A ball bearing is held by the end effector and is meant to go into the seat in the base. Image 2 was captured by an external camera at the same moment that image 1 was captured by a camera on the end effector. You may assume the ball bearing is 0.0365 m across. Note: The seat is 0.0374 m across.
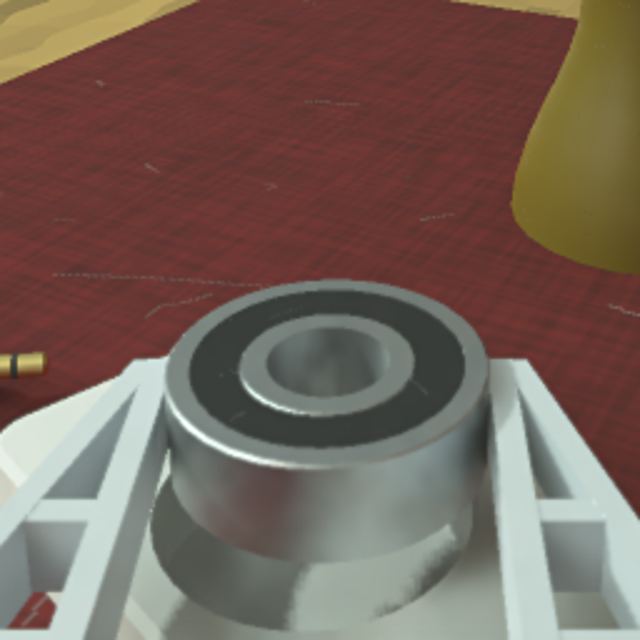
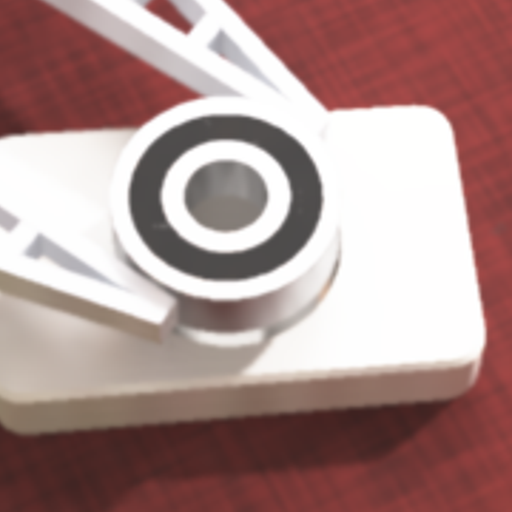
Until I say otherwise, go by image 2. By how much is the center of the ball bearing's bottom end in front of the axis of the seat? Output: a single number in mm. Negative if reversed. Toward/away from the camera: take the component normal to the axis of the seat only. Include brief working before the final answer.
Image 2: bottom at [226, 231], seat at [229, 242]
Image 1: bottom at [329, 448], seat at [313, 505]
Let g be the gap along the axis, d the offset away from image 2's camera, and s the offset to the right in image 2
s ≈ -0.5 mm
In image 2 it looks 1.7 mm out along the axis: 0.48 g + 0.87 d = 1.7
In image 1 it looks 6.1 mm out along the axis: 0.77 g - 0.33 d + 0.54 s = 6.1
Solving: g = 7.4 mm, d = -2.1 mm
=> 2.1

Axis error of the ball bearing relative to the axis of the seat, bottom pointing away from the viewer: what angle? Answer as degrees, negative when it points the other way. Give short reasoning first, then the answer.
Bottom at [226, 231]
10 mm back along its center line: [226, 200]
If it were straight, that would be at [226, 200]
The difference has a component of 0.0 px away from the viewer
At about 5.53 px/mm, that's 0.0 / 5.53 = 0.0 mm
Its tail end leans asin(0.0 / 10) = 0° that way
=> 0
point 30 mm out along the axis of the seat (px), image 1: [306, 277]
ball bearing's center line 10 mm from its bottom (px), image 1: [328, 373]
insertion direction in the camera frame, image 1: [0.00, 0.95, 0.31]
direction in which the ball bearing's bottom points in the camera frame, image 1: [0.00, 0.95, 0.31]
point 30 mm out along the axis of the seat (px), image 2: [229, 146]
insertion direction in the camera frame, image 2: [-0.02, 0.54, 0.84]
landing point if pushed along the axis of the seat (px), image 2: [226, 253]
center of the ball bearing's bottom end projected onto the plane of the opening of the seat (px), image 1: [330, 500]

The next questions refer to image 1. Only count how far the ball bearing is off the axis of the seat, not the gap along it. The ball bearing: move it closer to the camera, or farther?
Closer

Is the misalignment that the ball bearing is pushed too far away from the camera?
Yes
